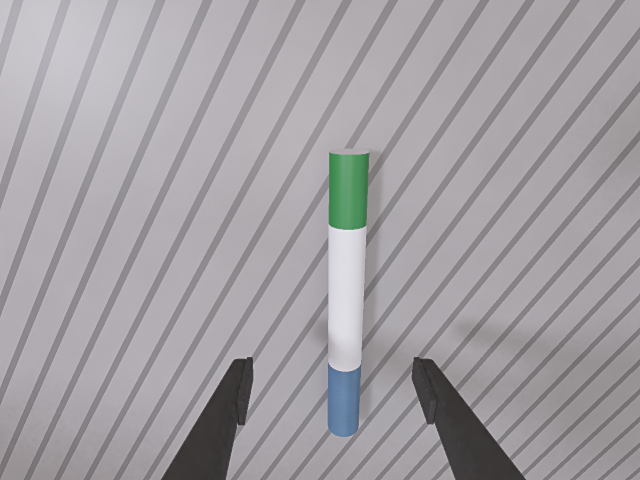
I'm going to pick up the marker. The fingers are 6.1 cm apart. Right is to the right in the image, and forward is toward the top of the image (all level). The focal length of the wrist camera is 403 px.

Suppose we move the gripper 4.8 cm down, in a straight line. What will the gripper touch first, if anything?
The table

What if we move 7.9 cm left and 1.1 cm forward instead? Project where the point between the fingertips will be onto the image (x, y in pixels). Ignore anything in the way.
[118, 346]

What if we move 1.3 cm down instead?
[331, 346]

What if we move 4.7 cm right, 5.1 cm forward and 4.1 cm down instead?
[436, 207]

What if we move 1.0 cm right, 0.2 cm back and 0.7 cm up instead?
[360, 383]
